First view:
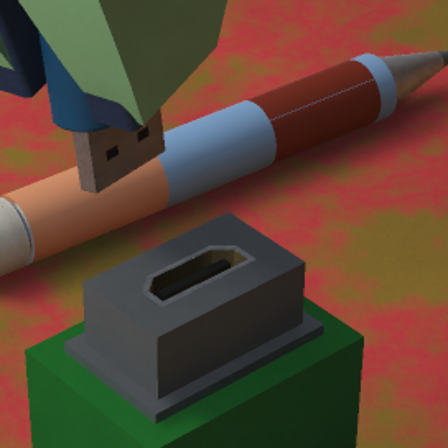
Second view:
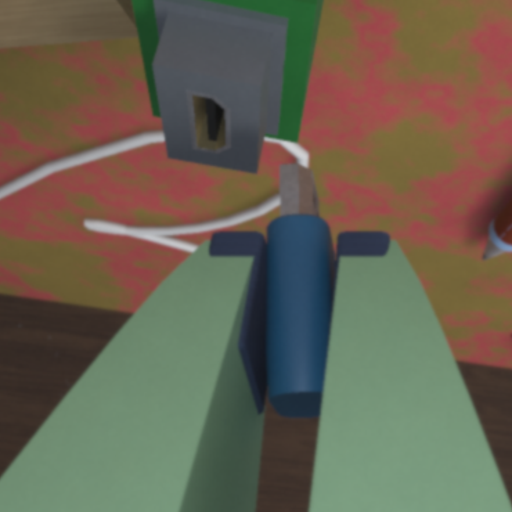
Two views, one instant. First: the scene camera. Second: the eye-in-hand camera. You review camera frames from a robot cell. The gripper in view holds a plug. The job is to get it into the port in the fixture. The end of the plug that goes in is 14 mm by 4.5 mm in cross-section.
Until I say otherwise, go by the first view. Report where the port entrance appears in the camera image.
(194, 272)

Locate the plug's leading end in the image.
(118, 169)

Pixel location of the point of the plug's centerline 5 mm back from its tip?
(114, 135)

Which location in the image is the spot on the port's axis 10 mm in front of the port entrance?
(194, 207)

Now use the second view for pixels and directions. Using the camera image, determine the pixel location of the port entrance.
(210, 125)

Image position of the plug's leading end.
(301, 186)

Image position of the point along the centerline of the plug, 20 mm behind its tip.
(303, 307)

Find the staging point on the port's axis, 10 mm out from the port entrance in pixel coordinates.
(196, 179)

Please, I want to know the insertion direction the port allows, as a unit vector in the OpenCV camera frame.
[0.09, -0.89, 0.44]

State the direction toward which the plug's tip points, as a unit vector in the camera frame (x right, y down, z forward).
[-0.07, -0.91, 0.41]

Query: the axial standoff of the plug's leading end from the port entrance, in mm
8

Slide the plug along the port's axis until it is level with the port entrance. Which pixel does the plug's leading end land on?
(308, 143)

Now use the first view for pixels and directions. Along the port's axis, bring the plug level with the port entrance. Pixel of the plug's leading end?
(120, 219)

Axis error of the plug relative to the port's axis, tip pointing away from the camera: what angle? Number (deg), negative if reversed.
-7

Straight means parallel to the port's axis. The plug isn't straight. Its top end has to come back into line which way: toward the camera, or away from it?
toward

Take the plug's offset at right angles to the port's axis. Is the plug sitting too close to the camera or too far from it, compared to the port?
Too far

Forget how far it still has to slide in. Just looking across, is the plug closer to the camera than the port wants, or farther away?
farther away

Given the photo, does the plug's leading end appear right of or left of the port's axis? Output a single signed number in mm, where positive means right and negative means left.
-10

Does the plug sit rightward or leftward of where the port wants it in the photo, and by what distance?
Leftward, 10 mm

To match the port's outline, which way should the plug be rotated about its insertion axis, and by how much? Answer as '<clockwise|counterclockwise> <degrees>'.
clockwise 12

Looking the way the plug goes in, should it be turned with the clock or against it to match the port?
With it

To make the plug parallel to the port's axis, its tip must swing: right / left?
Left

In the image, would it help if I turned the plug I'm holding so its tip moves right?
No
